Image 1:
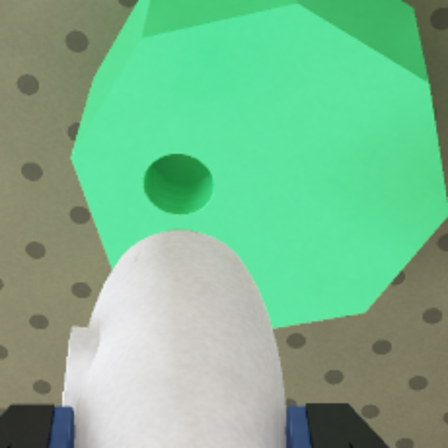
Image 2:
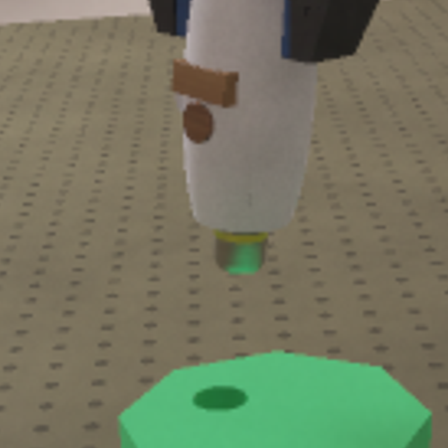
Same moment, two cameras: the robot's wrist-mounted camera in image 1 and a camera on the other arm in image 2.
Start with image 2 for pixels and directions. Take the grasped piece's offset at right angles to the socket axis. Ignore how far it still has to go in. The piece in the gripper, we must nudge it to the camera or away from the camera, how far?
To the camera, 2.2 mm.
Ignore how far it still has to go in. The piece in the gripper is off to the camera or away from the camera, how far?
Away from the camera, 2.2 mm.
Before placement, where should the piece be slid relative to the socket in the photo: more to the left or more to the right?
It should be slid more to the left.
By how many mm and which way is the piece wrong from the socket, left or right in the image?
4.8 mm right
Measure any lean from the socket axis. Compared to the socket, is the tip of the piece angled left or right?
Left.
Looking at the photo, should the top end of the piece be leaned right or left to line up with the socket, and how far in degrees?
Left, 5°
